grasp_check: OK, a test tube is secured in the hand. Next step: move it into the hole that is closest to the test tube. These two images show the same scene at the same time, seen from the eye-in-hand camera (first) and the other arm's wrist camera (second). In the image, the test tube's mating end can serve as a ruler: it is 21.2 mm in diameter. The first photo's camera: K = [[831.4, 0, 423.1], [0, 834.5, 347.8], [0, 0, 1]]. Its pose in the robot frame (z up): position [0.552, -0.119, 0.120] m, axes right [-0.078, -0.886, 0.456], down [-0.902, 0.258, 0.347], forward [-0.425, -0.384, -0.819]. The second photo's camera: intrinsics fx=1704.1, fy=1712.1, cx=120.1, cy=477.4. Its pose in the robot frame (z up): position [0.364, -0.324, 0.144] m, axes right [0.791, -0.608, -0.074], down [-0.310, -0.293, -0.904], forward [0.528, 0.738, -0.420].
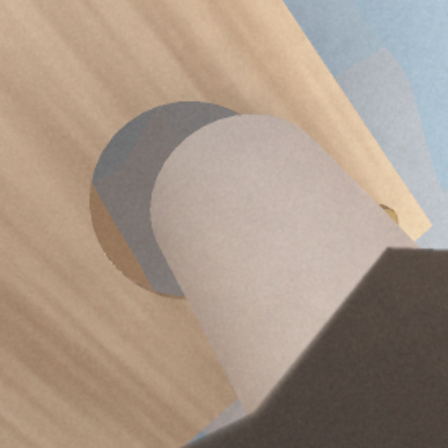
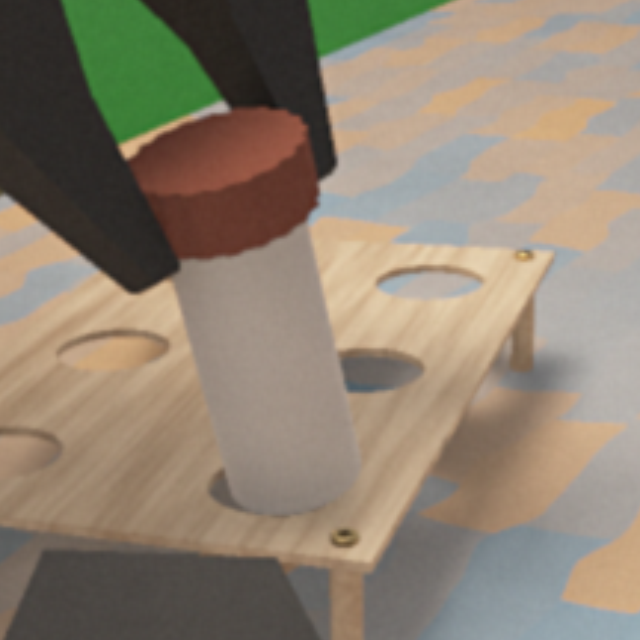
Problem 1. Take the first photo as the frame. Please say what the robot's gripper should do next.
Swing the test tube's tail end 14° up in the image, pivoting on its tip. Move the test tube 4.9 mm left. Then guide it straight in.
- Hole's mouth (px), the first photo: [196, 204]
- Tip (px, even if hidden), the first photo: [243, 202]
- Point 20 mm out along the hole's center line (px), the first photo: [245, 248]
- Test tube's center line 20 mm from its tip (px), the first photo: [309, 291]
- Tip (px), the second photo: [296, 479]
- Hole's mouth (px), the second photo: [277, 483]
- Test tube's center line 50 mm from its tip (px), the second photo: [225, 197]
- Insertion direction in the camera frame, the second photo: [0.07, 0.90, 0.42]
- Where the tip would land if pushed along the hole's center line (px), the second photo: [297, 493]
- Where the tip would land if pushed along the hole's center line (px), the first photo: [237, 198]
